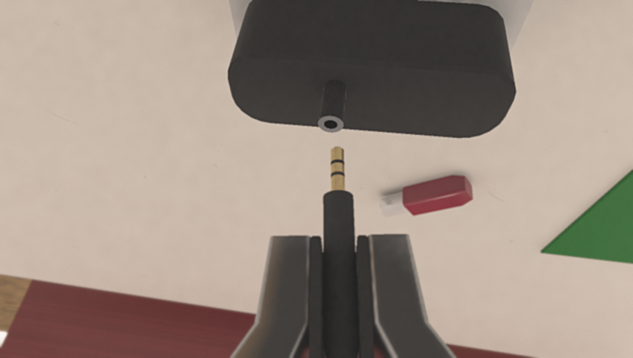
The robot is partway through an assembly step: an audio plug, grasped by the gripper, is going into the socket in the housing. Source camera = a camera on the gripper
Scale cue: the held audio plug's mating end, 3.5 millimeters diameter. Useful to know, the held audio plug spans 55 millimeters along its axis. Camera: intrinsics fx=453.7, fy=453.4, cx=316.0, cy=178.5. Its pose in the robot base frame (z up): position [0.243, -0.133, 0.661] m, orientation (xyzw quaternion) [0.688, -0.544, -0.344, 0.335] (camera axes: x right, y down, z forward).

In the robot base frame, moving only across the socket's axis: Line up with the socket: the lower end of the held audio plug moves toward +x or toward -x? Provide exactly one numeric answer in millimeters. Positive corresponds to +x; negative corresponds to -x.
-3
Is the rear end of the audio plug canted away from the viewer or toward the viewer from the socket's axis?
Away
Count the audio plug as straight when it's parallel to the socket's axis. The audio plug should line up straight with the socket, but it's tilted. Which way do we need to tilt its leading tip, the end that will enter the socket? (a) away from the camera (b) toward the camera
a
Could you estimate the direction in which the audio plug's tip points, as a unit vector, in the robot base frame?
[0.03, 0.11, -0.99]
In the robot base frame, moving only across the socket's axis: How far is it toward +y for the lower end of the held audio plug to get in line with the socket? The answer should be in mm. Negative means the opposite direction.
+2
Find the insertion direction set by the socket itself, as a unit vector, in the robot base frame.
[0.00, 0.00, -1.00]
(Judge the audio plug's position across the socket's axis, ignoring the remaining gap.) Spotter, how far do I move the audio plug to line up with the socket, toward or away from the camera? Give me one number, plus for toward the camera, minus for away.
-3 mm
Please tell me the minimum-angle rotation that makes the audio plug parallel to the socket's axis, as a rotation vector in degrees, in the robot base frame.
[-6, 2, 0]
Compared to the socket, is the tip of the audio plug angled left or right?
Left.
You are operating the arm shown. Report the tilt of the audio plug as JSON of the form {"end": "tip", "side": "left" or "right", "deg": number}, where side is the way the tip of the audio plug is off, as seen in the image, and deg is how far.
{"end": "tip", "side": "left", "deg": 6}
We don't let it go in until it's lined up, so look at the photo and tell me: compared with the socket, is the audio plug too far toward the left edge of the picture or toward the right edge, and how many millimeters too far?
Toward the right edge, 2 mm
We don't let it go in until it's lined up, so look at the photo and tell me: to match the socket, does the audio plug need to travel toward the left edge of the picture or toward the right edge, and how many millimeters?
Toward the left edge, 2 mm
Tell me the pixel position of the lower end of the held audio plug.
(337, 149)
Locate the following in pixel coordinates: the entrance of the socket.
(330, 124)
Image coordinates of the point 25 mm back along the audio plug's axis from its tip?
(339, 239)
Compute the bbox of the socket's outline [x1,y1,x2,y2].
[323, 119, 337, 128]
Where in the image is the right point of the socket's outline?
(337, 125)
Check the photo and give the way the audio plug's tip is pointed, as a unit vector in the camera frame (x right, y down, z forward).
[0.01, -0.86, 0.50]
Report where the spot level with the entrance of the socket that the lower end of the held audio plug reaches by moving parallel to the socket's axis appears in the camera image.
(340, 118)
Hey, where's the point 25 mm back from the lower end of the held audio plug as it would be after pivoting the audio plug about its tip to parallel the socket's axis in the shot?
(327, 236)
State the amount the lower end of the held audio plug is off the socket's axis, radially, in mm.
4
